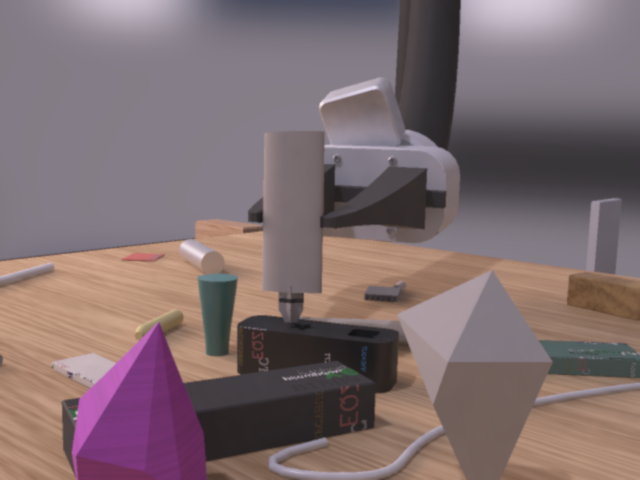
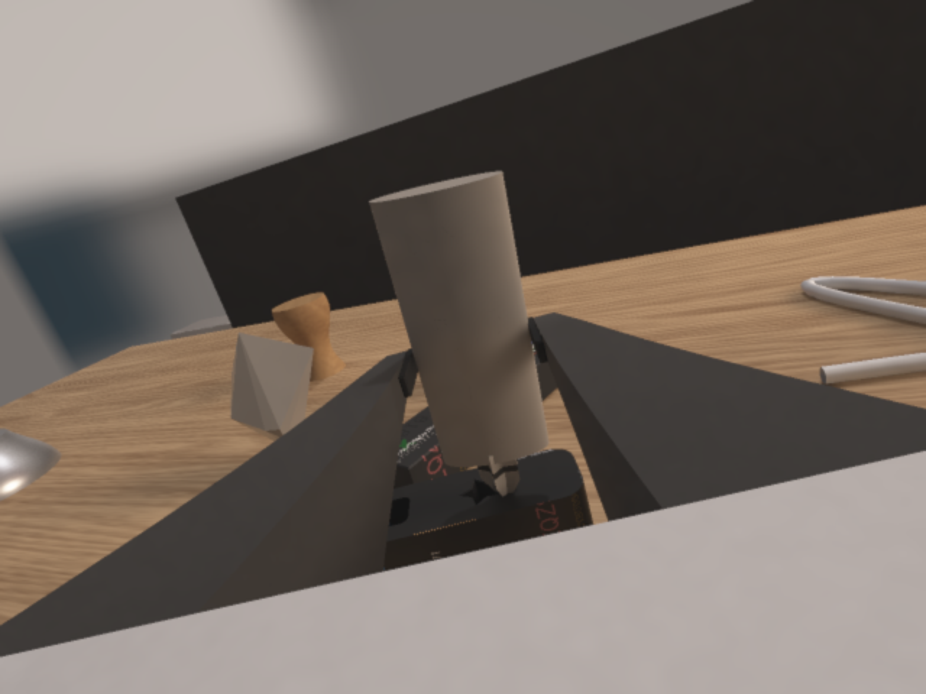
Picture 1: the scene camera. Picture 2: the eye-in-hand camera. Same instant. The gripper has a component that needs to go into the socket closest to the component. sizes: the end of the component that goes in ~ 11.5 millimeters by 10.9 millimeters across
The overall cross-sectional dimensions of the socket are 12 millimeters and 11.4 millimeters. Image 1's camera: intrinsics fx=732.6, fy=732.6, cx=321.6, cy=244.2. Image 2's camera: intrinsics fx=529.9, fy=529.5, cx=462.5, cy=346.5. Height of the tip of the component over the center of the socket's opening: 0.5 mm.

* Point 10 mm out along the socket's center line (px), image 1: [303, 304]
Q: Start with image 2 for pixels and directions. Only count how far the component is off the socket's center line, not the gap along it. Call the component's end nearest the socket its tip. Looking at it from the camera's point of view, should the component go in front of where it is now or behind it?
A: behind
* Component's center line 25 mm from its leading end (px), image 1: [291, 267]
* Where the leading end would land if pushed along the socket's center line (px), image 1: [291, 323]
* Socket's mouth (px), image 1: [302, 326]
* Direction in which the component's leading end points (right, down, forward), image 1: [-0.02, 1.00, 0.01]
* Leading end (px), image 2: [505, 489]
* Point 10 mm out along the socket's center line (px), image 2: [472, 461]
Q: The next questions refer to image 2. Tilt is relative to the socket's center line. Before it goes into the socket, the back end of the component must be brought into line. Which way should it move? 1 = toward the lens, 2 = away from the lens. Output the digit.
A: 2
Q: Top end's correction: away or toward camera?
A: away
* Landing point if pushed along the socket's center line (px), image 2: [505, 491]
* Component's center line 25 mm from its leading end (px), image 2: [488, 419]
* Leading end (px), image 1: [291, 322]
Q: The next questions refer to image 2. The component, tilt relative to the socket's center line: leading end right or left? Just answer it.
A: Left
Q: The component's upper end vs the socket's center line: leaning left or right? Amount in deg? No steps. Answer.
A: 2° right
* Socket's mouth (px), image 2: [481, 490]
